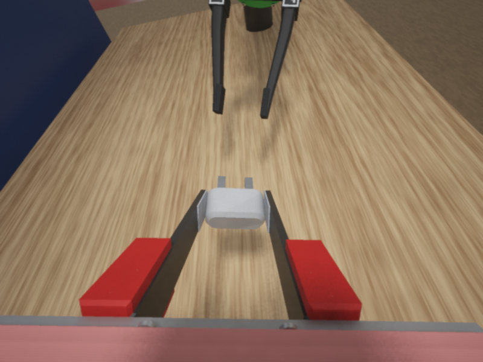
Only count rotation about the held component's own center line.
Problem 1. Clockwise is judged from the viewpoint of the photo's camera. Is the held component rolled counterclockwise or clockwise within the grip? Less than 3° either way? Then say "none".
Clockwise
